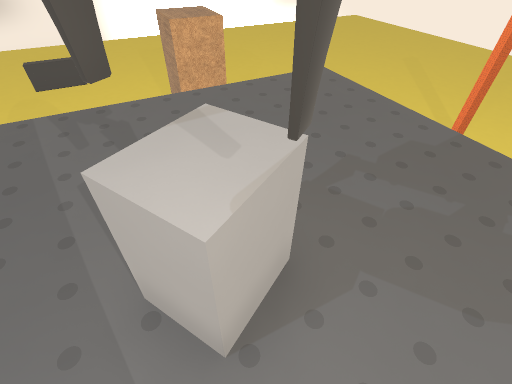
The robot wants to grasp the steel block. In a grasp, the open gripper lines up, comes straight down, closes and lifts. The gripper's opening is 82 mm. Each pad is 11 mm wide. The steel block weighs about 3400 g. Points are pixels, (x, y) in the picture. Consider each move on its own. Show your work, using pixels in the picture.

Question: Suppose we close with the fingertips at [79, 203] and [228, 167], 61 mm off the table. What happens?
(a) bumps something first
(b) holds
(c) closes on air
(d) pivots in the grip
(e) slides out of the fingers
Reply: Way in: a finger hits the steel block at [227, 115].
Answer: a

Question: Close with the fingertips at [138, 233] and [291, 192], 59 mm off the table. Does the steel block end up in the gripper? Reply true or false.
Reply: Way in: a finger hits the steel block at [111, 162].
Answer: false
